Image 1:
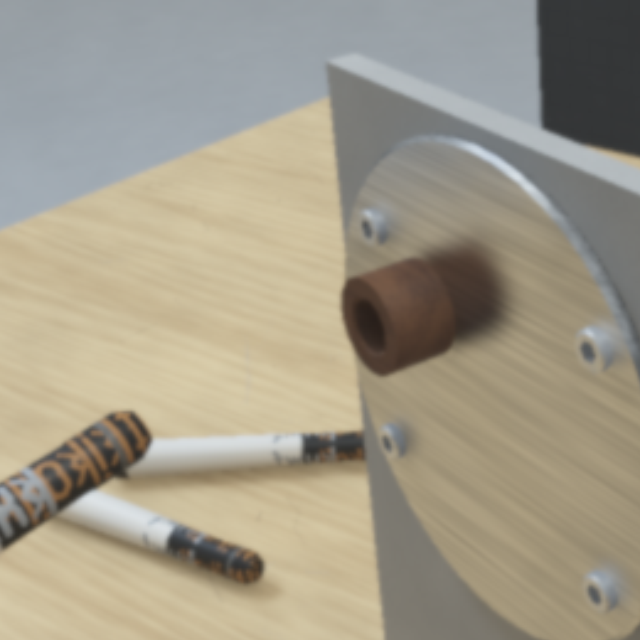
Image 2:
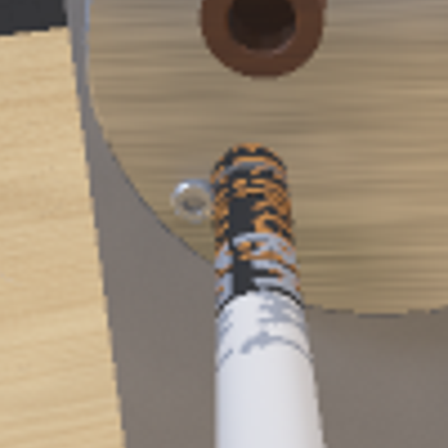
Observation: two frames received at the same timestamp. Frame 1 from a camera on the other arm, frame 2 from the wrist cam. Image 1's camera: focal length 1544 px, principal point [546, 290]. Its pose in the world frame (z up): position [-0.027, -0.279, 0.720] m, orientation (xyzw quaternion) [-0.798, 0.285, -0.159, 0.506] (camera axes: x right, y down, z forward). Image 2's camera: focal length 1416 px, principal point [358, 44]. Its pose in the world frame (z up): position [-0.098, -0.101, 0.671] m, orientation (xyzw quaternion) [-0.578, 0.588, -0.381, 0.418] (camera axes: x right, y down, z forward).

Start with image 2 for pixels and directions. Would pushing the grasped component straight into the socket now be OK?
Not yet. Swing the grasped component's rear end 9° left and 8° closer to the camera, pivoting on its tip. Shift the grasped component 2.2 mm left and 1.4 mm closer to the camera. Then guide it straight in.
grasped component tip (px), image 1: [140, 427]
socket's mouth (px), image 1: [368, 327]
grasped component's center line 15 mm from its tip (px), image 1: [53, 482]
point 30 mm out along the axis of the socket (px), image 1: [202, 386]
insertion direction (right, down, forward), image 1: [0.79, -0.29, 0.54]
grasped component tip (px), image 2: [248, 165]
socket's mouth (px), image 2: [261, 21]
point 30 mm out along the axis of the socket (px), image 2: [241, 108]
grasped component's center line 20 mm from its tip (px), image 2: [257, 282]
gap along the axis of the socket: 41.5 mm
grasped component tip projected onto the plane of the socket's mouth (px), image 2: [275, 33]
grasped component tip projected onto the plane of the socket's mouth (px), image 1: [374, 340]
